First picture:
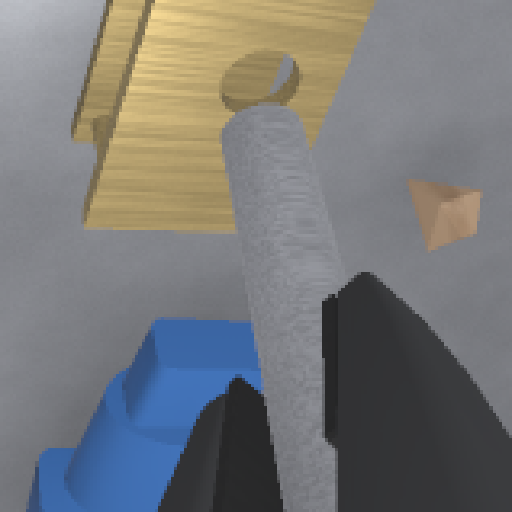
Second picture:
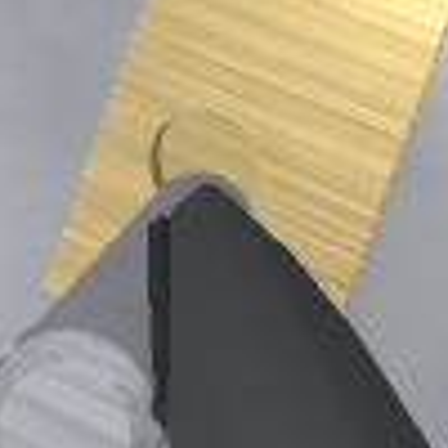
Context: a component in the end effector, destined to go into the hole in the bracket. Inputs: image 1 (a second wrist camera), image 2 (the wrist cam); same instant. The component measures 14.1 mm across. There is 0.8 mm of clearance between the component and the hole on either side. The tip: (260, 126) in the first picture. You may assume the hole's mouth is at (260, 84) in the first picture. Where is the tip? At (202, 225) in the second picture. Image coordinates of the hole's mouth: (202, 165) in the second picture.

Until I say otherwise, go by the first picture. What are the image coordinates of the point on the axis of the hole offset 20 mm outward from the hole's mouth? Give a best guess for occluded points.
(290, 155)

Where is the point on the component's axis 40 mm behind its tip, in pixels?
(307, 332)

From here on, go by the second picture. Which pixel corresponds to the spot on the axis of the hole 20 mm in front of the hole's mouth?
(163, 201)

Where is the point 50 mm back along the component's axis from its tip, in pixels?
(119, 350)

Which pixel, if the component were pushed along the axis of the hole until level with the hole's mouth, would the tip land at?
(230, 195)

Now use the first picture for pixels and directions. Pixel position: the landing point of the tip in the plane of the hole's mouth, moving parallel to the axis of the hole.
(239, 72)

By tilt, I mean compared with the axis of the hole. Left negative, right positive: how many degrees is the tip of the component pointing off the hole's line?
6°

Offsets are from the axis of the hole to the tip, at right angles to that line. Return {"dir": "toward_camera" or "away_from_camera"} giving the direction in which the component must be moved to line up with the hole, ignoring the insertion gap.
{"dir": "away_from_camera"}
